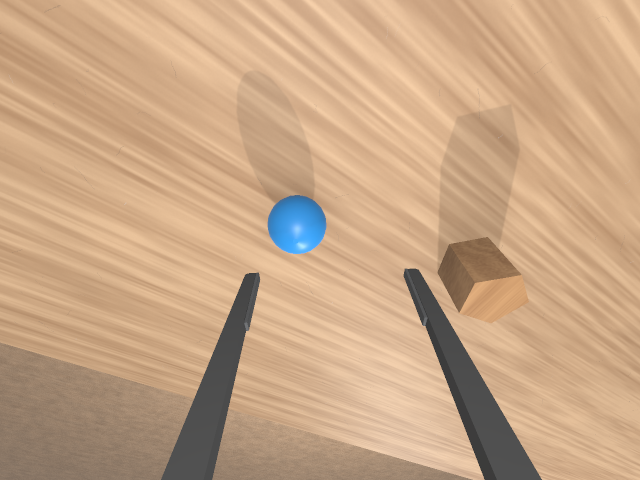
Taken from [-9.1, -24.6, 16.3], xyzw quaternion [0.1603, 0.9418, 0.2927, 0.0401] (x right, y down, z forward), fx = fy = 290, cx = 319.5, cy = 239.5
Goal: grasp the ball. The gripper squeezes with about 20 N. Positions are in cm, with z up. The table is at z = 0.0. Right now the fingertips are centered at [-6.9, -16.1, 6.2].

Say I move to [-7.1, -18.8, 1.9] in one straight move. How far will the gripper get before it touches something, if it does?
All the way

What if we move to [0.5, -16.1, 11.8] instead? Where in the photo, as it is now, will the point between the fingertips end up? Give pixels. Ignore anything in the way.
[132, 440]

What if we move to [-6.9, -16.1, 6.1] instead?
[331, 272]

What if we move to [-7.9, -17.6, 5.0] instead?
[341, 227]

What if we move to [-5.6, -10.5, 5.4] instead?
[338, 338]

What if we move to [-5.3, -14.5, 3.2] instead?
[311, 266]

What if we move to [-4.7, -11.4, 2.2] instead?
[318, 293]

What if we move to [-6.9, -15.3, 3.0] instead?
[333, 246]

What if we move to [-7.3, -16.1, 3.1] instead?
[335, 235]
